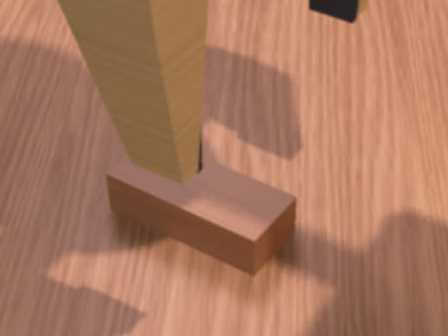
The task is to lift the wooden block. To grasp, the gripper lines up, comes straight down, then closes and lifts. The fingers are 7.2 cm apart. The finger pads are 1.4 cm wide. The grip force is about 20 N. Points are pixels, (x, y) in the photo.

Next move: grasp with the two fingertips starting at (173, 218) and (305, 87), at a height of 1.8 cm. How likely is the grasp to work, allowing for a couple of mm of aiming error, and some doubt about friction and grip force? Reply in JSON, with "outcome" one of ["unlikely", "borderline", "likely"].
{"outcome": "unlikely"}
